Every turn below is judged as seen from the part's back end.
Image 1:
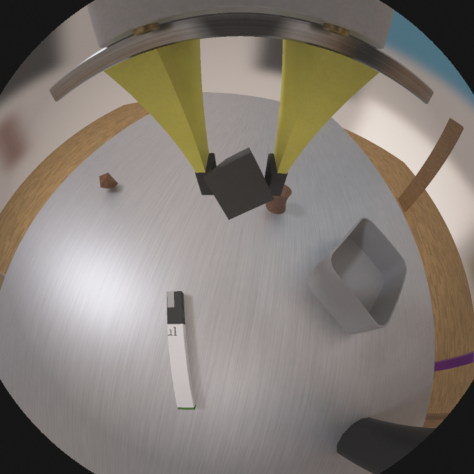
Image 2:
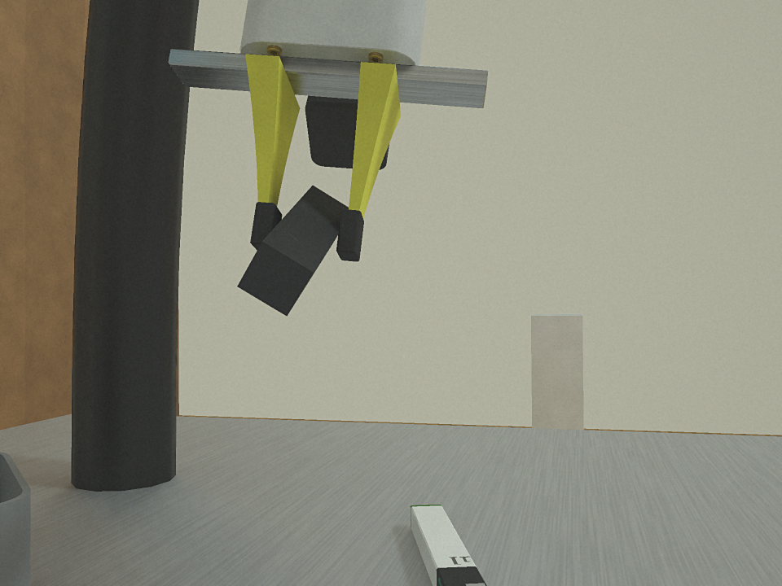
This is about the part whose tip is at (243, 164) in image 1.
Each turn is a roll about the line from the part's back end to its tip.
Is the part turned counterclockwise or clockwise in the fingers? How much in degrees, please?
counterclockwise, 27.9°
